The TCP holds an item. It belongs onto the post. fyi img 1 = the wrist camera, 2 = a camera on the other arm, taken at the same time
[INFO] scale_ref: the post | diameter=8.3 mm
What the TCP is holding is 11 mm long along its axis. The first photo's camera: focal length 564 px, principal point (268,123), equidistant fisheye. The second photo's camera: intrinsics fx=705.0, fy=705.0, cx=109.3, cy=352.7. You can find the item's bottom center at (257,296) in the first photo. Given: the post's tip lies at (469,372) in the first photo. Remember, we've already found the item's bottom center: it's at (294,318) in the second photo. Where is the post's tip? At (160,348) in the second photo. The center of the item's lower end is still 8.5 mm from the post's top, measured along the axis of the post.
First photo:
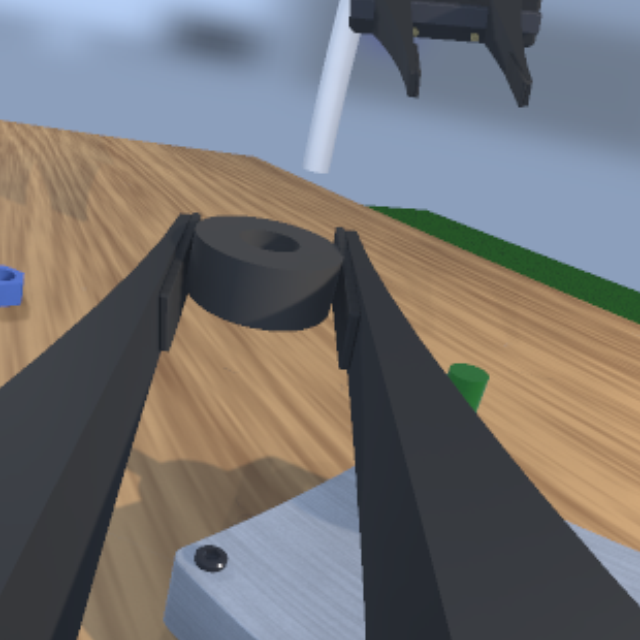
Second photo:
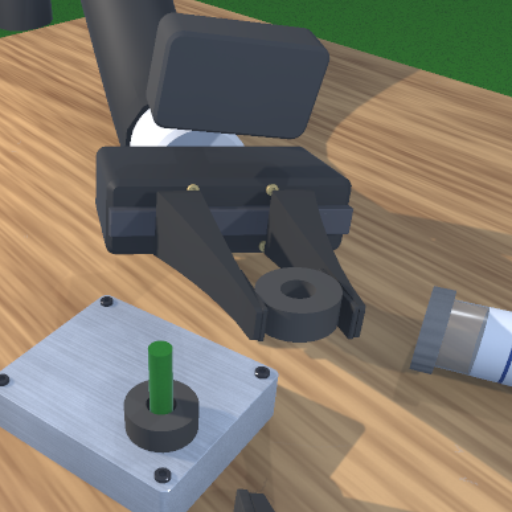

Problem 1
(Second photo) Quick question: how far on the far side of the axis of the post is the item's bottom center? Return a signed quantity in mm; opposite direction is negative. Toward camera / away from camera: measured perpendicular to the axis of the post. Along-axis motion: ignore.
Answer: 9
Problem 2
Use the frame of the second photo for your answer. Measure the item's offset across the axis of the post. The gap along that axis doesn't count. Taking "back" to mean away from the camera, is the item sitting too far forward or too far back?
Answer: too far back
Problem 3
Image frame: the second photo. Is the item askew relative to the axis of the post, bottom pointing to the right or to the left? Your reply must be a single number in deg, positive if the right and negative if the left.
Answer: 1
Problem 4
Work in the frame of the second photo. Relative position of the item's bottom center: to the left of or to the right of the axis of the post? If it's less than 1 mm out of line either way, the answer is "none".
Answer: Right
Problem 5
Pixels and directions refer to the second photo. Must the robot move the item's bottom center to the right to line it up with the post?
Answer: No
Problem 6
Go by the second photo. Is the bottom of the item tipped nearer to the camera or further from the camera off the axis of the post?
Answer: Nearer
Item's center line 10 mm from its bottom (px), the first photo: (268,246)
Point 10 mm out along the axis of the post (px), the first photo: (484,327)
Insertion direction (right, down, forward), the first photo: [-0.19, 0.98, 0.06]
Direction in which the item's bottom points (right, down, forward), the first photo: [-0.20, 0.97, 0.11]
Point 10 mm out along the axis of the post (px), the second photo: (159,324)
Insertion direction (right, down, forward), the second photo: [0.06, 0.76, 0.65]
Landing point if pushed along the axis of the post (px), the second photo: (292,338)
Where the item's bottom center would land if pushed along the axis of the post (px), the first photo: (249,337)
